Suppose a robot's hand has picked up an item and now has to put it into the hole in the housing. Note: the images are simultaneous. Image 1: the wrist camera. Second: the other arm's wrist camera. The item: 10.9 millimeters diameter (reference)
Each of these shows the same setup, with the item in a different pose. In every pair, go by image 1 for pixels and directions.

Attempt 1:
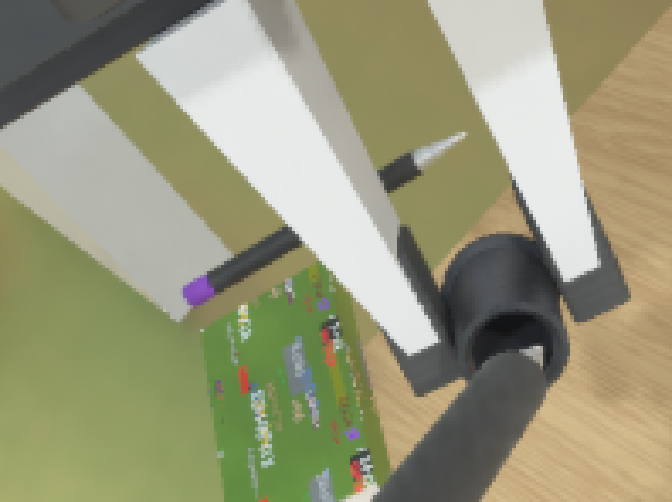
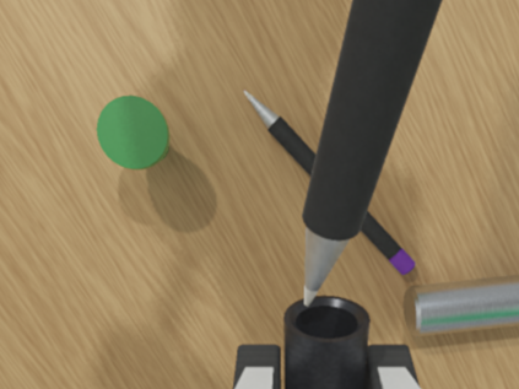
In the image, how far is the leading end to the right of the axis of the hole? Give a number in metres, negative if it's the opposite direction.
0.0042
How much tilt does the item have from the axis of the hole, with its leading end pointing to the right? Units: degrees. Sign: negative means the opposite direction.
13
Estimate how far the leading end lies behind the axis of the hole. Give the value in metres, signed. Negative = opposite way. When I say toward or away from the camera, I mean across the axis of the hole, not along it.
-0.0015
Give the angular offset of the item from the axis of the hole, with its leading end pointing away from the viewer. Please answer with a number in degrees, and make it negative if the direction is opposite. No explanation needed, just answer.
15
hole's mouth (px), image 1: (513, 353)
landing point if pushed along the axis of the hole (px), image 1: (536, 339)
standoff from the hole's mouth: 0.0037 m

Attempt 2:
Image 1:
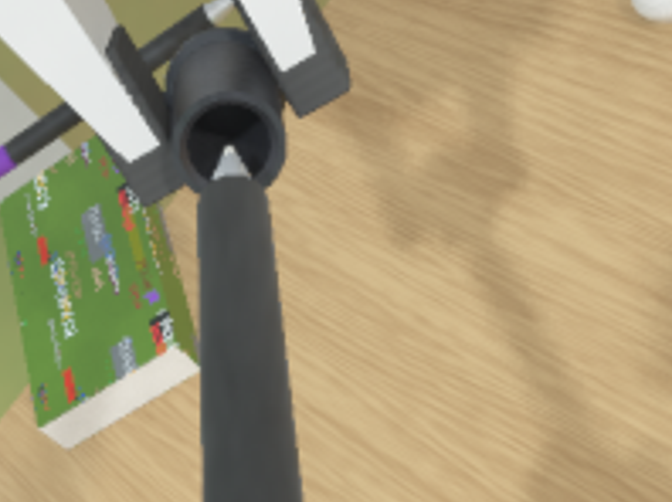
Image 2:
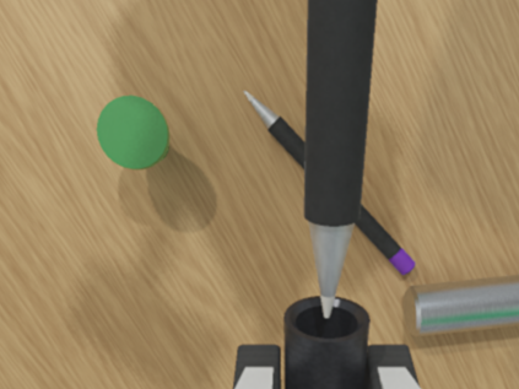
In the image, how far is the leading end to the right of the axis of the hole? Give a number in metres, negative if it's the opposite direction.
0.0000
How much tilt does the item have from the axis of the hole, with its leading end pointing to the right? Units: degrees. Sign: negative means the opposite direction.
0
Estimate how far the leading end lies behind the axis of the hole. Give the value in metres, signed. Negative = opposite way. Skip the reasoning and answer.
0.0000
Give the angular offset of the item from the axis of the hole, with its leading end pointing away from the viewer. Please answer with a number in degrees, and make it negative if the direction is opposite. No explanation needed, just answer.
0
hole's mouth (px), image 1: (229, 148)
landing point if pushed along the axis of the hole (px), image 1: (229, 148)
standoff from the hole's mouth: 0.0001 m

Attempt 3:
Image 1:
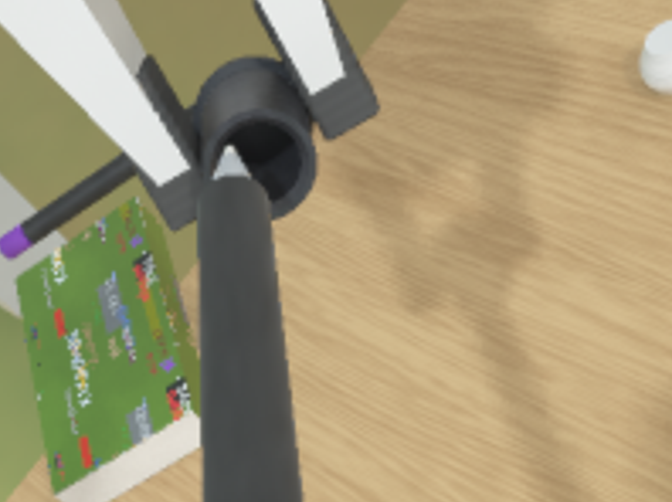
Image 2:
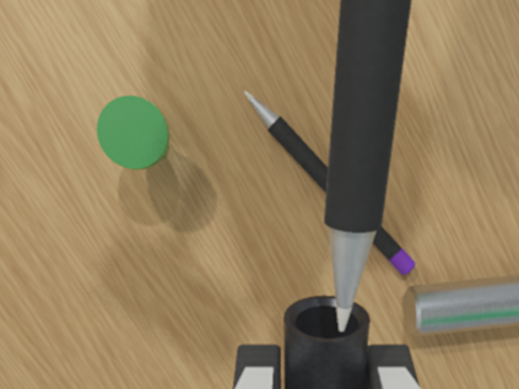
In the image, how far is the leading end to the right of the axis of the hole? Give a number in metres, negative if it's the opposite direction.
-0.0047
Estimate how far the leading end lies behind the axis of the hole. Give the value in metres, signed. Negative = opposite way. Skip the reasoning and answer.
-0.0036
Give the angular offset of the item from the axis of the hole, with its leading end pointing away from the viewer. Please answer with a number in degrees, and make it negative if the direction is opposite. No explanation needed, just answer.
-4
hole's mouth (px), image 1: (260, 166)
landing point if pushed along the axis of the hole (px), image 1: (229, 148)
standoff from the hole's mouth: 0.0002 m
